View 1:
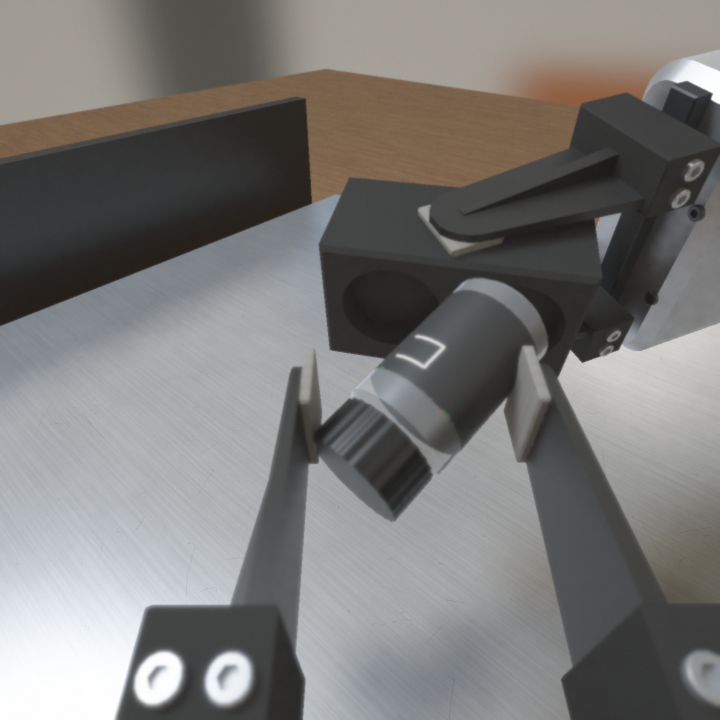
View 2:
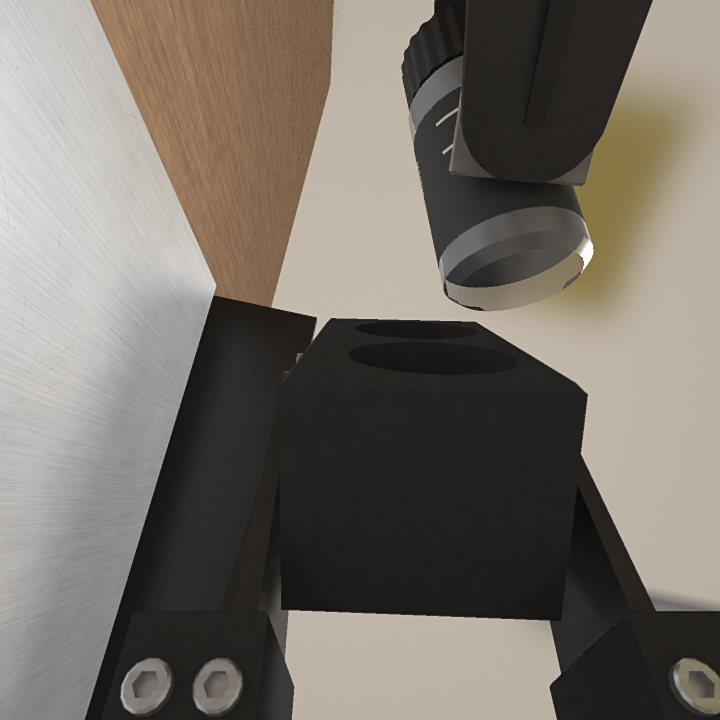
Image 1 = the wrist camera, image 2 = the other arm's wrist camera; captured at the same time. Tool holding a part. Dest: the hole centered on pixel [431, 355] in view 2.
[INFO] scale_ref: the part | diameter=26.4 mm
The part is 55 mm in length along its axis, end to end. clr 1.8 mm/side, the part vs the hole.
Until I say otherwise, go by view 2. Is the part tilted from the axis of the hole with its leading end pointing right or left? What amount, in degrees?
right, 15°
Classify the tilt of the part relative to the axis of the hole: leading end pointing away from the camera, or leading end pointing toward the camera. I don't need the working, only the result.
toward
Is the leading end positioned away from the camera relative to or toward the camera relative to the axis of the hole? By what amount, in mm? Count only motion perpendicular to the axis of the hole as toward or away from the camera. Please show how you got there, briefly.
View 2: leading end at (518, 283), hole at (431, 355)
View 1: leading end at (504, 316), hole at (509, 326)
Let g be the gap along the axis, d the offset away from view 2's camera, and s the offset to the right in view 2
s ≈ 14.2 mm
In view 2 it looks 13.8 mm out along the axis: 0.98 g + 0.18 d - 0.01 s = 13.8
In view 1 it looks -1.4 mm across the axis (right is positive): -0.93 d + 0.36 s = -1.4
Solving: g = 12.9 mm, d = 7.0 mm
=> away, 7.0 mm
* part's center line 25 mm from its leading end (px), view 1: (440, 384)
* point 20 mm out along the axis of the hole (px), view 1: (506, 379)
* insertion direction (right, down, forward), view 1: [0.22, -0.74, 0.63]
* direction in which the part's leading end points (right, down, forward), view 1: [0.68, -0.65, 0.32]
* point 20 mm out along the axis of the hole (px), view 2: (437, 240)
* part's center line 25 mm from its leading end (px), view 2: (488, 171)
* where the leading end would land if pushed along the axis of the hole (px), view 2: (512, 353)
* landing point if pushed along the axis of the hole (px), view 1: (505, 283)
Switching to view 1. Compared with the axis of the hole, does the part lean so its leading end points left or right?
right
